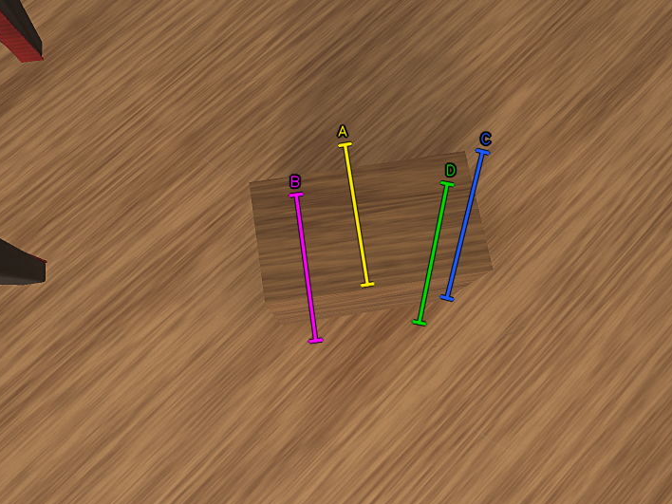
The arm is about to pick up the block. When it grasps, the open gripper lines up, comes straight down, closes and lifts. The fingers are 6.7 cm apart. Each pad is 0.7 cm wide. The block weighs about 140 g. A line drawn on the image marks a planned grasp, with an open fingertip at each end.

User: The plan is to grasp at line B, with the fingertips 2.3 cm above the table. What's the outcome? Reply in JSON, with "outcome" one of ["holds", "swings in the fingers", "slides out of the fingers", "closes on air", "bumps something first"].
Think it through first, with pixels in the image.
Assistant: Open fingertips: (296, 194) and (315, 340)
Way in: clear.
The fingers overlap it by 4.4 cm from their tips.
Width at the pads: 4.4 cm
Once gripped, the pads press on it head-on.
Weight: about 140 g
Center of mass: (361, 250), 2.5 cm horizontally from the middle of where it's gripped
The pads can hold that.
Answer: {"outcome": "holds"}
